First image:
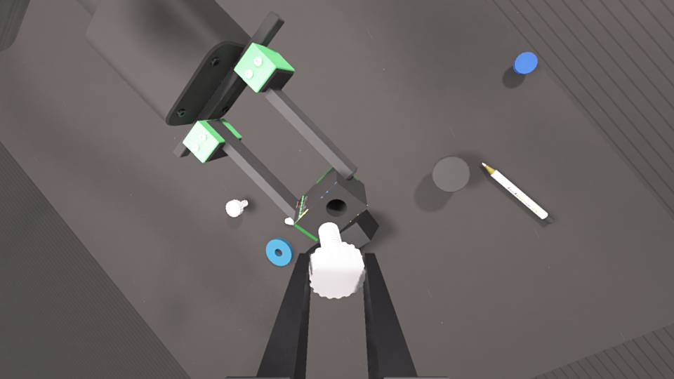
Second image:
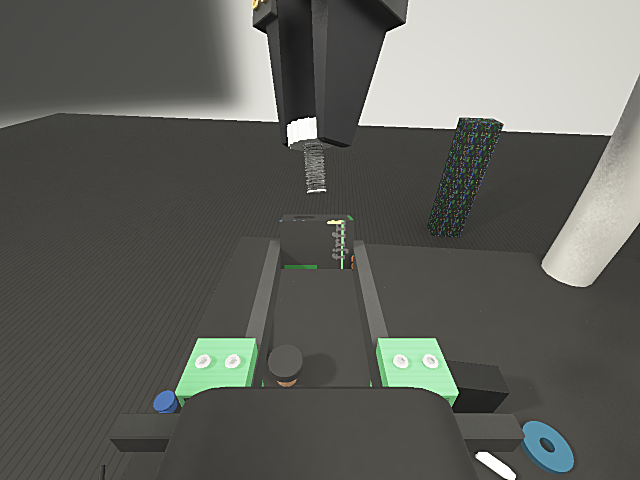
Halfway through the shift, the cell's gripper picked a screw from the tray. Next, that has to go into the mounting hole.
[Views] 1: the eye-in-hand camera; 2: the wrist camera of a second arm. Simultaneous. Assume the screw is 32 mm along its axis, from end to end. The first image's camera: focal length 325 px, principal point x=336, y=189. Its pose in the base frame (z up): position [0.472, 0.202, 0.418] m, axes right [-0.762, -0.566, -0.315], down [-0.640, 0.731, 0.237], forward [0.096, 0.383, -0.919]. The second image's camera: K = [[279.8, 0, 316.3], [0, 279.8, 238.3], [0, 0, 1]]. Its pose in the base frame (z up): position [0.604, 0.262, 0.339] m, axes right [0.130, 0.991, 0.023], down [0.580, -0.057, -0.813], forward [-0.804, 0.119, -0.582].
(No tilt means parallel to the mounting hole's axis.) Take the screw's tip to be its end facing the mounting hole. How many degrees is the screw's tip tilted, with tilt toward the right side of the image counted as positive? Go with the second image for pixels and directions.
5°
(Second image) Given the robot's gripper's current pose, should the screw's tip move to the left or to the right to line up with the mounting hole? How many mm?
6.3 mm left
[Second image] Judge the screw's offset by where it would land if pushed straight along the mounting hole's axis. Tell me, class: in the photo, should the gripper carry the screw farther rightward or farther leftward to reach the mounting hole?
It should carry it farther leftward.
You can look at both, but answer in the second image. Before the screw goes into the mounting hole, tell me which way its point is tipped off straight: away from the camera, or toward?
Toward
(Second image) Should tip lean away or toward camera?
away
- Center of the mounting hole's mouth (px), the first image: x=336, y=208
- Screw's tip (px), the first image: x=328, y=230
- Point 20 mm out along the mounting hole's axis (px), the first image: x=336, y=231
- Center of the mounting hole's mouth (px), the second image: x=304, y=217
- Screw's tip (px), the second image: x=316, y=192
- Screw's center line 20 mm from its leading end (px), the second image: x=313, y=151
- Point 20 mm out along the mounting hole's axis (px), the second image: x=304, y=176
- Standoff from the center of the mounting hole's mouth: 12.5 mm
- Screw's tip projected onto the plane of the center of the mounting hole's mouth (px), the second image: x=316, y=217
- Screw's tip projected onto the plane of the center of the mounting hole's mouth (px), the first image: x=329, y=215
